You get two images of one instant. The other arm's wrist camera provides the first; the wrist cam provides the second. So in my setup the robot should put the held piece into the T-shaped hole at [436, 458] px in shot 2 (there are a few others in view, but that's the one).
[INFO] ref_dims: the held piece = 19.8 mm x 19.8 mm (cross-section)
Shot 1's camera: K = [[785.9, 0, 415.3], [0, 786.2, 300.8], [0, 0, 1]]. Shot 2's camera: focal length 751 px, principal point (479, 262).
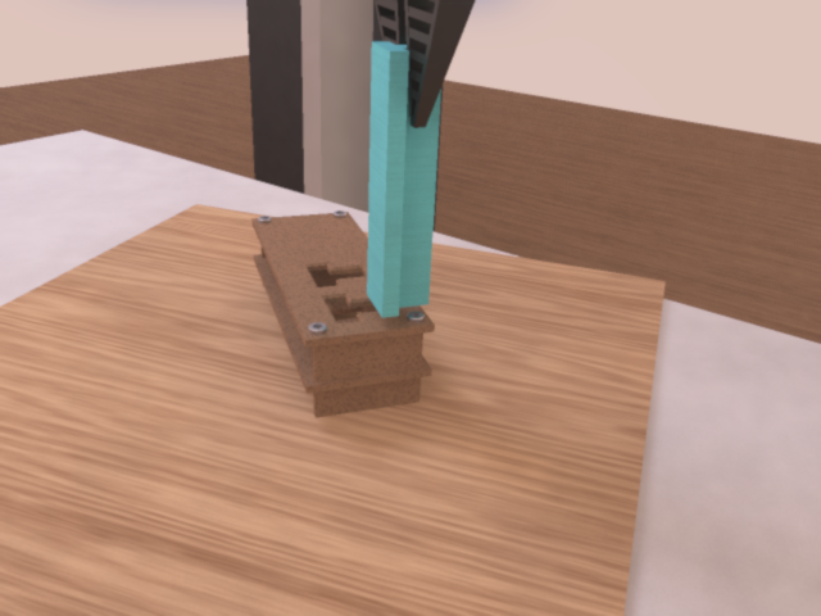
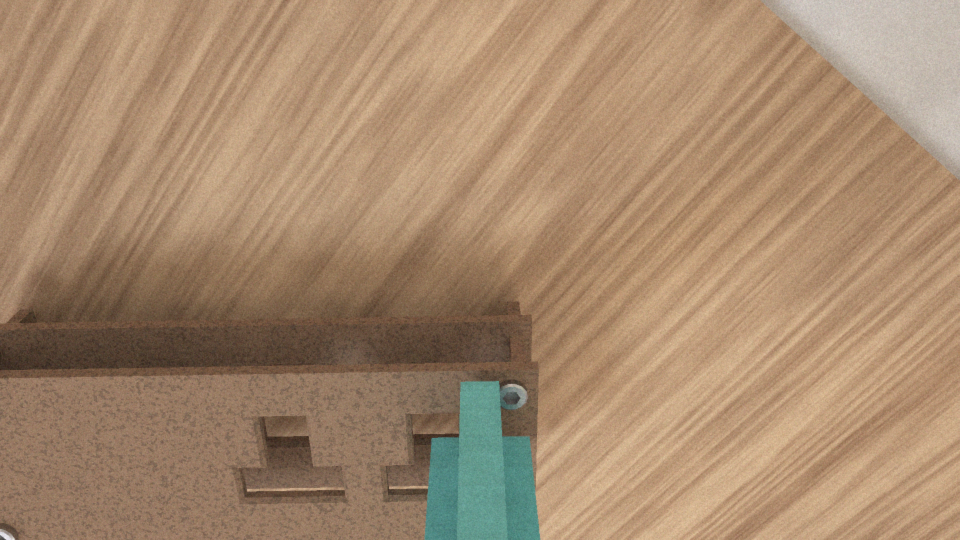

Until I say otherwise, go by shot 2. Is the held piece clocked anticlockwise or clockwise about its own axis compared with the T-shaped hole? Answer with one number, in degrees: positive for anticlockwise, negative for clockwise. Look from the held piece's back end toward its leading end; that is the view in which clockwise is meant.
0
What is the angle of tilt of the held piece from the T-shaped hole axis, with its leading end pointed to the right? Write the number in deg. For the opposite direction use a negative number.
0
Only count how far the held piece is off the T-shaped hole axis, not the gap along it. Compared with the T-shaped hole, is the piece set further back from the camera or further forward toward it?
Further forward
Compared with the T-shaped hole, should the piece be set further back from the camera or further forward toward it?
Further back
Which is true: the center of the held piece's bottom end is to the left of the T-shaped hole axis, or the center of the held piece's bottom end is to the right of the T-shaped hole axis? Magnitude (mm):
right, 8.9 mm
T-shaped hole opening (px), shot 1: (359, 305)
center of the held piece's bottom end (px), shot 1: (400, 302)
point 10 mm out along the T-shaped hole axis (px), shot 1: (359, 281)
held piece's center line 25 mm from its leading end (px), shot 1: (402, 239)
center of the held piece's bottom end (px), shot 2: (480, 422)
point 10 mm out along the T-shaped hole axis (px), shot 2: (434, 492)
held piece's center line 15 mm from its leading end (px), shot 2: (481, 474)
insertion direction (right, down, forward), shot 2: [-0.01, -0.45, 0.89]
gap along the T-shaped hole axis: 4.3 mm
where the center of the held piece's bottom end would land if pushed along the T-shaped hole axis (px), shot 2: (480, 409)
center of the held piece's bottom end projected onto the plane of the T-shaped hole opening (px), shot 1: (399, 313)
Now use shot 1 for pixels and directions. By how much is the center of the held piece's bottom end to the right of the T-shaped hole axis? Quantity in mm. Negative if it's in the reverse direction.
15.1
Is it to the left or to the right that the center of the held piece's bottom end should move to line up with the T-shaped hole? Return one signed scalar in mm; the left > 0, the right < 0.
15.1
